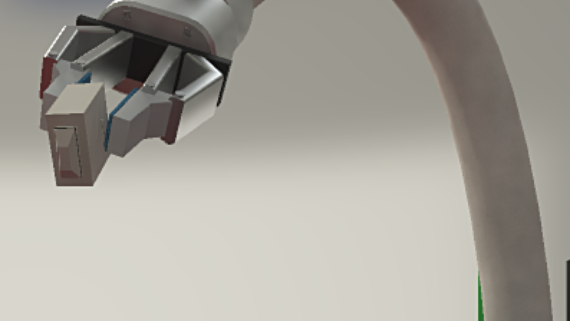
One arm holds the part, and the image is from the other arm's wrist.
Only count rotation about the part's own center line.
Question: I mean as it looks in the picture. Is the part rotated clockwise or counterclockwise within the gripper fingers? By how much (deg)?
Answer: 17° counterclockwise
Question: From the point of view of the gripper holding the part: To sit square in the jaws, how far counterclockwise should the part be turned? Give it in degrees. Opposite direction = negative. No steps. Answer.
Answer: 17
